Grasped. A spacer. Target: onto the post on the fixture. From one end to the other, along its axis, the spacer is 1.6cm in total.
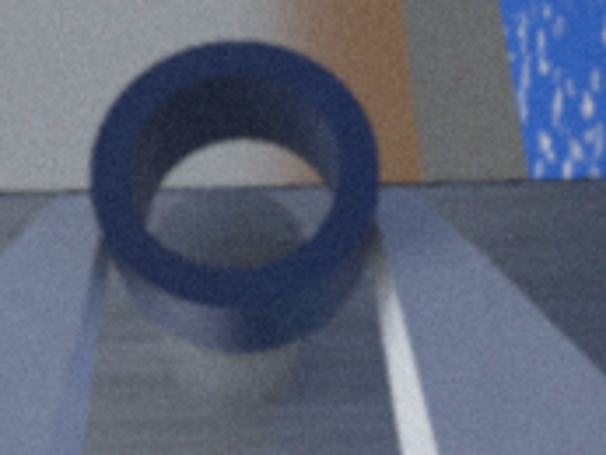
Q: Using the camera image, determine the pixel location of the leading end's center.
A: (241, 227)

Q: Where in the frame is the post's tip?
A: (228, 262)

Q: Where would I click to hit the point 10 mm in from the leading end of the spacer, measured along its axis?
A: (237, 191)

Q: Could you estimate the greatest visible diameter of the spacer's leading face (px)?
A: 262

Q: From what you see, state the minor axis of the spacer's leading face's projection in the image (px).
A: 244

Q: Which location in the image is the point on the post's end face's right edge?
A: (309, 258)

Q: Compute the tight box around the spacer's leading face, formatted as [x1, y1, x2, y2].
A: [112, 109, 372, 353]

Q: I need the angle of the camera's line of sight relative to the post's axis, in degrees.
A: 16

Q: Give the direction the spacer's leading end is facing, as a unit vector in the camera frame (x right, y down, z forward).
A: [0.04, 0.38, 0.92]

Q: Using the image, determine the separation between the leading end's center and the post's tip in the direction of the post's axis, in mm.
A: 13

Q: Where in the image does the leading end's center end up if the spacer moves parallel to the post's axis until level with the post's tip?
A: (242, 259)

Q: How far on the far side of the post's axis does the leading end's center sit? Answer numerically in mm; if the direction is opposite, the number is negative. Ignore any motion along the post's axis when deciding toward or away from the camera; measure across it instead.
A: 0

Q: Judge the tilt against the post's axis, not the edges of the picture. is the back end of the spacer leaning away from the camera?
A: yes

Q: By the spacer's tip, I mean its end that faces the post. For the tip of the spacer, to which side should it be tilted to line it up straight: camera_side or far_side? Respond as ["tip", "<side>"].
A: ["tip", "far_side"]

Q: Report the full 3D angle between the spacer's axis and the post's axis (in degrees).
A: 4
